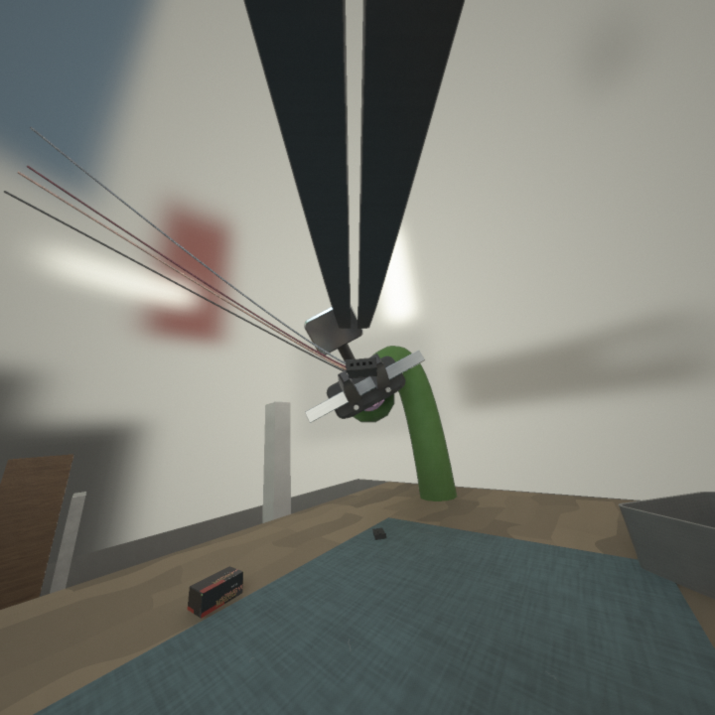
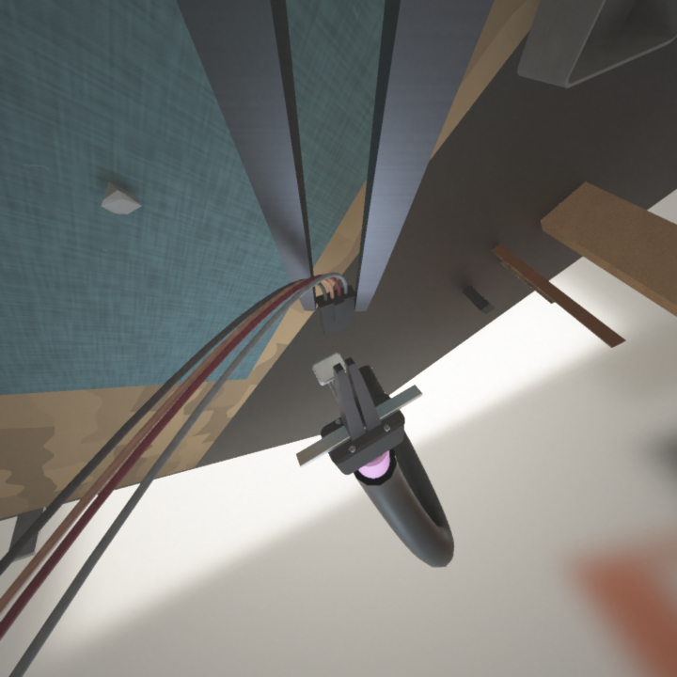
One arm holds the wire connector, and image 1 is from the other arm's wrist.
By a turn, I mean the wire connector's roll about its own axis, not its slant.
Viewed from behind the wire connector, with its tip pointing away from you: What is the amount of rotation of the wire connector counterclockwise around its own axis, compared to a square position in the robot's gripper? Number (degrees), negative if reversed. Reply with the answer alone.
23
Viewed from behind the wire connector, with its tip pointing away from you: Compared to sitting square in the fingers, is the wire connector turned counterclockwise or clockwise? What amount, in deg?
23 degrees counterclockwise
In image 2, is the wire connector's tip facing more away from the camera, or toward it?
away
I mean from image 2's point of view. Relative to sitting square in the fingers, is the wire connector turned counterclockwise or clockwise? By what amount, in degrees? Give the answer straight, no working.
23 degrees counterclockwise
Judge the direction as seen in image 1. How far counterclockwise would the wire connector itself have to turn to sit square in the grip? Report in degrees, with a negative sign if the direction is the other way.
23
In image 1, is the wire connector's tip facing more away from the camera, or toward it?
toward
